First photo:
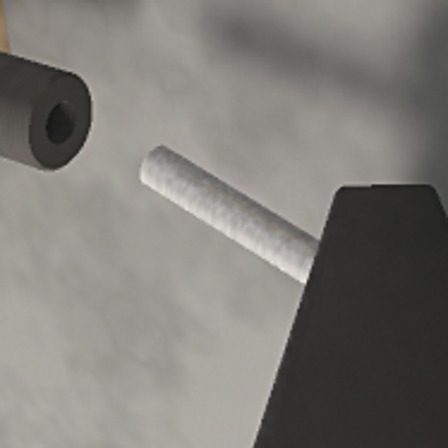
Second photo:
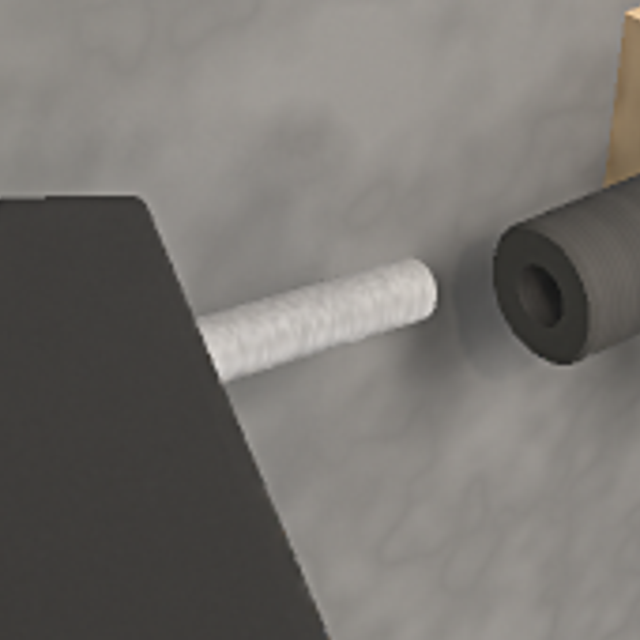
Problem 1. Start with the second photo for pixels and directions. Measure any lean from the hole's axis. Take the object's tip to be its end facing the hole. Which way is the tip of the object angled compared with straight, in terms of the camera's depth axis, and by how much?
Away from the camera, 11°
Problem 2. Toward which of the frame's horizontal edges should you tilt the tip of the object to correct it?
Toward the top edge
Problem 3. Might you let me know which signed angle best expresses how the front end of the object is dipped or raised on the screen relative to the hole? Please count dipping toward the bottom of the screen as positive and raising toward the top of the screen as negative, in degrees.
+4°
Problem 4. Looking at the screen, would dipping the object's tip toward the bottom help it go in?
No
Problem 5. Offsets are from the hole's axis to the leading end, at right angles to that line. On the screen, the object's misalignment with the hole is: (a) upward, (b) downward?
(a) upward
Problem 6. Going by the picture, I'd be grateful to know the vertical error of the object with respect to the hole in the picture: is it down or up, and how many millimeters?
Up, 3.7 mm
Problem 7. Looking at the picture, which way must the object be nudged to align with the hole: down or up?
Down
